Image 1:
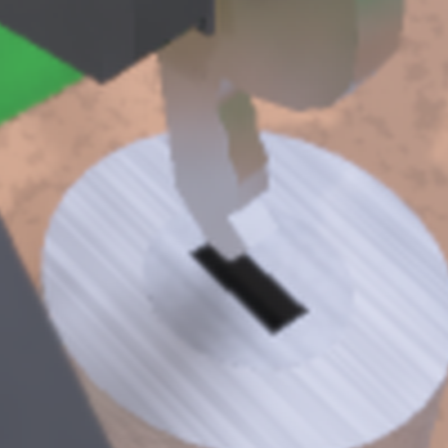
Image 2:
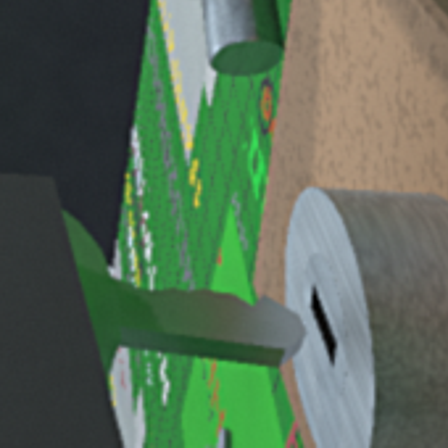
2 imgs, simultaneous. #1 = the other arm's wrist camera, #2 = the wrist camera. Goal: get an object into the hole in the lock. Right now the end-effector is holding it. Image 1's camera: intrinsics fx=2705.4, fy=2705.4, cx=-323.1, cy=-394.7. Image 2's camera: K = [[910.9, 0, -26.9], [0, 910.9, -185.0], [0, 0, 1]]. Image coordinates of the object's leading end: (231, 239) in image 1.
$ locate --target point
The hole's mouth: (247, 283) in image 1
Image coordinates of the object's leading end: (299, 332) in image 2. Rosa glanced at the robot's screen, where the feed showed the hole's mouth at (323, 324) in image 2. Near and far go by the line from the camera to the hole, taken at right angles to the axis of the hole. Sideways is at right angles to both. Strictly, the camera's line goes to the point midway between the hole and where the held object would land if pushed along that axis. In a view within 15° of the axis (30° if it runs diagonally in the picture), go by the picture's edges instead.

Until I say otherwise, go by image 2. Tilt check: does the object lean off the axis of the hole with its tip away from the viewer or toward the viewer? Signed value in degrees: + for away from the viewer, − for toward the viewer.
11

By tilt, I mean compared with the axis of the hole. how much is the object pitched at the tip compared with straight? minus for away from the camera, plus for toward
-11°

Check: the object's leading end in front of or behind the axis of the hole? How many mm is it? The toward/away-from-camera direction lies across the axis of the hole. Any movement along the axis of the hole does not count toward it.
in front, 1.3 mm

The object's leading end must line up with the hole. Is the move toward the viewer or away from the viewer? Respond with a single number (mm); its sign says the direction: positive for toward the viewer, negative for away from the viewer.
-1.3

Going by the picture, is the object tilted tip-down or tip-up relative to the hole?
tip-down

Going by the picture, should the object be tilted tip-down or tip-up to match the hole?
tip-up
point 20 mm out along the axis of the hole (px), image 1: (290, 57)
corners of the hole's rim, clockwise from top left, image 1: (187, 254), (223, 232), (310, 312), (272, 336)
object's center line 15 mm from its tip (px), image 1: (212, 79)
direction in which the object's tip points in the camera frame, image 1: [0.20, 0.76, 0.62]
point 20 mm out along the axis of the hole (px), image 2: (121, 311)
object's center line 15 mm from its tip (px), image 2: (151, 312)
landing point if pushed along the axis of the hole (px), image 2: (329, 334)
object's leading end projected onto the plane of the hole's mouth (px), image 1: (226, 269)

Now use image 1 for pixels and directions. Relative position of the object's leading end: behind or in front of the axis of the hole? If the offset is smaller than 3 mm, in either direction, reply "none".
none

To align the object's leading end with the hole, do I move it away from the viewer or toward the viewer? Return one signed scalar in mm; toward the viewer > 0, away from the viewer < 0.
0.7

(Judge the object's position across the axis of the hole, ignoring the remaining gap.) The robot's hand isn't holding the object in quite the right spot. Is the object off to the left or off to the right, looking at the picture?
It's off to the left.
